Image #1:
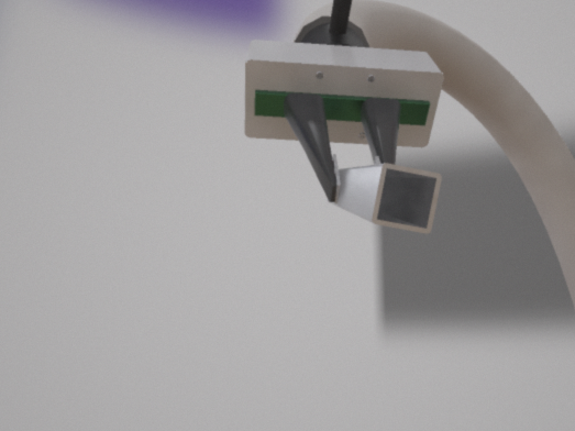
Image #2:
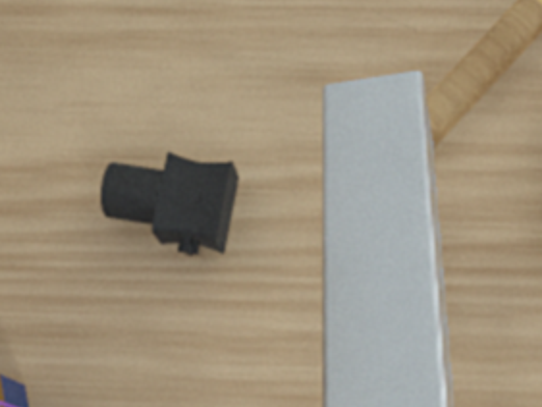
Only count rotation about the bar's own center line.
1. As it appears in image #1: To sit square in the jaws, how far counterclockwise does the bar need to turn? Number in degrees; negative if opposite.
8
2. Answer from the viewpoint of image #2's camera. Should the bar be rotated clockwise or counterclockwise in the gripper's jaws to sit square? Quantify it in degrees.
8° clockwise
